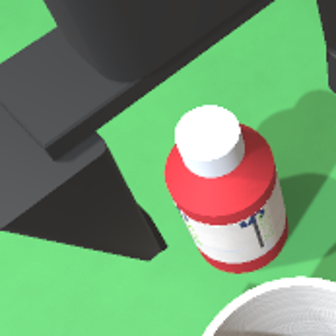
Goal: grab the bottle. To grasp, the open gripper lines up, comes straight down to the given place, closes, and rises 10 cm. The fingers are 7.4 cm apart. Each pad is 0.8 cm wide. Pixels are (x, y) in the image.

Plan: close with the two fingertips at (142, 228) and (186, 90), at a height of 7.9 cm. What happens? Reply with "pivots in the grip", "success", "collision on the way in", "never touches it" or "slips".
never touches it
